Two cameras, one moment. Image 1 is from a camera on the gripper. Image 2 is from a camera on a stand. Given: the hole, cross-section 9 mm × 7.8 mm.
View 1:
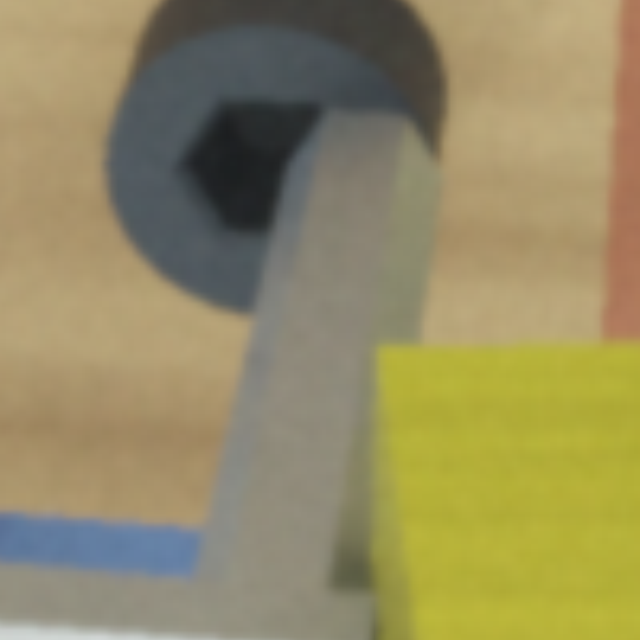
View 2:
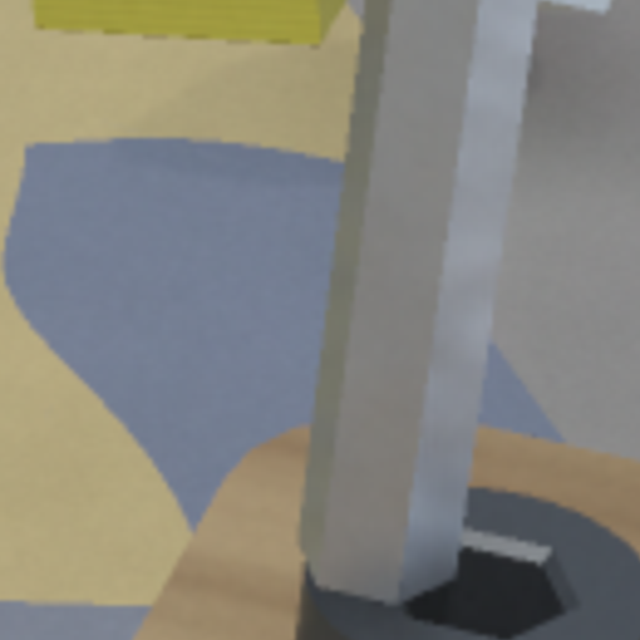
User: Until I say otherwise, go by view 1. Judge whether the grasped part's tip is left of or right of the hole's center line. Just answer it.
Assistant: Right

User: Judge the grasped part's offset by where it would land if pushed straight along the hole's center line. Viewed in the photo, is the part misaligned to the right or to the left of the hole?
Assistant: Right

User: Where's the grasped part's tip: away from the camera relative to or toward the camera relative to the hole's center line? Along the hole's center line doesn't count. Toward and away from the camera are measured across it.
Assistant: Toward

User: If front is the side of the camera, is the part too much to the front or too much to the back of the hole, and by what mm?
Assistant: Too much to the front, 2 mm.

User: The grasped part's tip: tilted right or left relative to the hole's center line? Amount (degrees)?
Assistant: 0°

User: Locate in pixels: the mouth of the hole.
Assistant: (268, 176)

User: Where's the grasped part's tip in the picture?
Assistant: (366, 167)

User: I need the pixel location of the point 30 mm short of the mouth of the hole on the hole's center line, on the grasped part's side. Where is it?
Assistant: (189, 508)

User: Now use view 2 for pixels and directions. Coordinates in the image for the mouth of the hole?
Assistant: (479, 582)

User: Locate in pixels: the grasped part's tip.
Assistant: (374, 567)

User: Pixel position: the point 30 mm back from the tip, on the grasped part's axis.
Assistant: (445, 42)

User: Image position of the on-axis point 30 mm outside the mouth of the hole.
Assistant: (555, 58)

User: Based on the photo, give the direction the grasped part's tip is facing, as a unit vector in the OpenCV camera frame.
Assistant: [-0.01, 0.79, 0.62]

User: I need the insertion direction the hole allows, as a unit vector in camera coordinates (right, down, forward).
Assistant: [-0.01, 0.79, 0.62]

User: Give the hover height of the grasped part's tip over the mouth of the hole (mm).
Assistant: 0 mm

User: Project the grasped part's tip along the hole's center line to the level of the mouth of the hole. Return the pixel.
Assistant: (374, 570)

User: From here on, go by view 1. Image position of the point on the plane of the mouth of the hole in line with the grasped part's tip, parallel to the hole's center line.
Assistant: (366, 166)
